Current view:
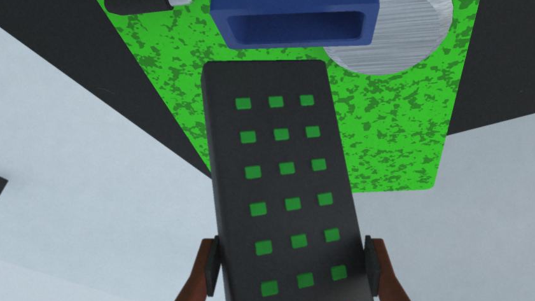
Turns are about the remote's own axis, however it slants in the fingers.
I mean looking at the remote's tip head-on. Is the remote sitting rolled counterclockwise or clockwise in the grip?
Counterclockwise
